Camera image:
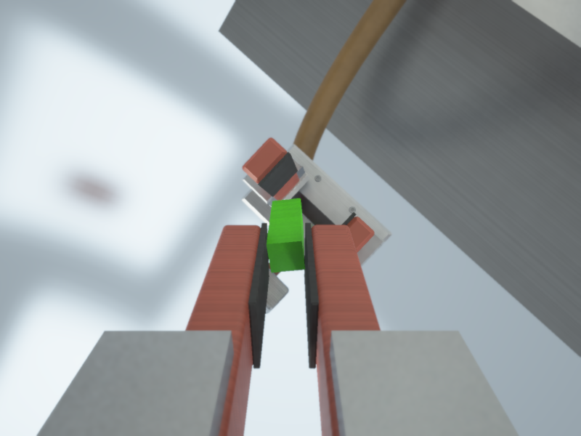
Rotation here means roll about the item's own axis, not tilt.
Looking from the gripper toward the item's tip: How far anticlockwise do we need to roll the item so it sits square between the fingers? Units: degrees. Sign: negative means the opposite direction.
-6
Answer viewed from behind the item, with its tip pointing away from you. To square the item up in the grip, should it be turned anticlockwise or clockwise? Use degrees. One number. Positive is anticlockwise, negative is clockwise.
-6
